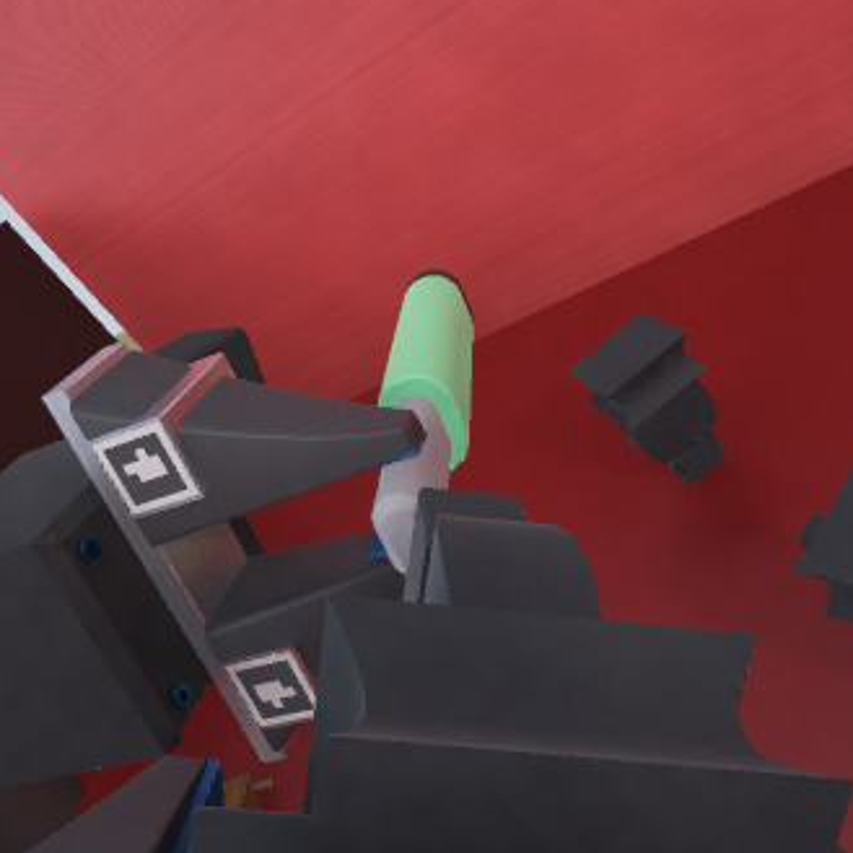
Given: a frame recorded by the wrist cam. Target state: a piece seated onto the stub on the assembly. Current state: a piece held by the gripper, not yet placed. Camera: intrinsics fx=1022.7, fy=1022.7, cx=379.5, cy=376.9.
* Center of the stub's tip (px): [407, 542]
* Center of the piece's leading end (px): [459, 560]
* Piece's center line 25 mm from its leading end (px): [479, 659]
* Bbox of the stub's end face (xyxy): [384, 510, 430, 572]
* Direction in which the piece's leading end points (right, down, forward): [-0.02, -0.31, 0.95]
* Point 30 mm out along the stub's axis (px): [392, 653]
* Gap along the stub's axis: 19 mm
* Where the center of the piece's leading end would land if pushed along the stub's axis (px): [462, 499]
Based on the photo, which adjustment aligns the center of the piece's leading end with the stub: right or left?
Left
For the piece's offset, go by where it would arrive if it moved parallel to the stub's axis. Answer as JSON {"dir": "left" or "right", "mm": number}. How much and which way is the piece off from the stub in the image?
{"dir": "right", "mm": 8}
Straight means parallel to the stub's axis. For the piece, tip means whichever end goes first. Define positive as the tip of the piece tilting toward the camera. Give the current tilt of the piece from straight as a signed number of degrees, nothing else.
-3
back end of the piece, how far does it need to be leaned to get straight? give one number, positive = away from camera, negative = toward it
+3°
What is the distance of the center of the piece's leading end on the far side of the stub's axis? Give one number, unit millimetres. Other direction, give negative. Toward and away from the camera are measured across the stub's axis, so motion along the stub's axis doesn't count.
-9
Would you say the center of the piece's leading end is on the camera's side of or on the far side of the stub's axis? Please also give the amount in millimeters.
9 mm to the camera's side
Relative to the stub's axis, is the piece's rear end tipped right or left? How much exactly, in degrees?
6° right
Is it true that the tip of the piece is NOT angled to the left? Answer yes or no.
no
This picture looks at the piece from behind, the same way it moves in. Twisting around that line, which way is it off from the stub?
Clockwise.
